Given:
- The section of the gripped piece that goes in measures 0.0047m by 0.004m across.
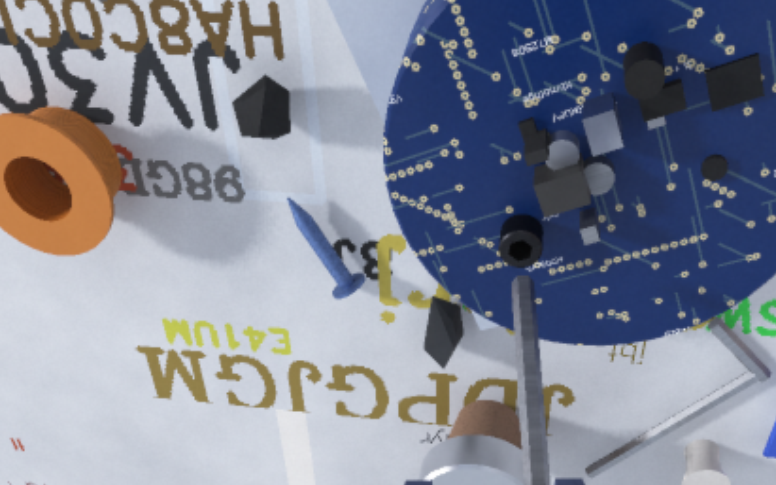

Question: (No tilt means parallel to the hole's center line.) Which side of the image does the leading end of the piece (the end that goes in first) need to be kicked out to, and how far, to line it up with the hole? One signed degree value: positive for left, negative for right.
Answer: -7°
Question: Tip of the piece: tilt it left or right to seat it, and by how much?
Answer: Right by 7°
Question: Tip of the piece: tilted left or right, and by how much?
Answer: Left by 7°
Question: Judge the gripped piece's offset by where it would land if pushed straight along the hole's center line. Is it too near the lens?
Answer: No
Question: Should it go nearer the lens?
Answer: Yes
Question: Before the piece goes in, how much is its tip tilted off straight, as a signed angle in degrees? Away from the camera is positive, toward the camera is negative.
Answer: -12°
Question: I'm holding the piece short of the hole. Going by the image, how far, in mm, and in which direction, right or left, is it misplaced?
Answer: 1.0 mm, right
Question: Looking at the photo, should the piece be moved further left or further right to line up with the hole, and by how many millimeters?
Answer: Further left, 1.0 mm
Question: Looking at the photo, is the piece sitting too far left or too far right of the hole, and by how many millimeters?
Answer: Too far right, 1.0 mm
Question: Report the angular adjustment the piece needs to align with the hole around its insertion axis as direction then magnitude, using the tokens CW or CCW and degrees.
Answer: CCW 22
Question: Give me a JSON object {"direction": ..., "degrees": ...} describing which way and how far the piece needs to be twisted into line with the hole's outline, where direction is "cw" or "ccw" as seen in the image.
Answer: {"direction": "ccw", "degrees": 22}
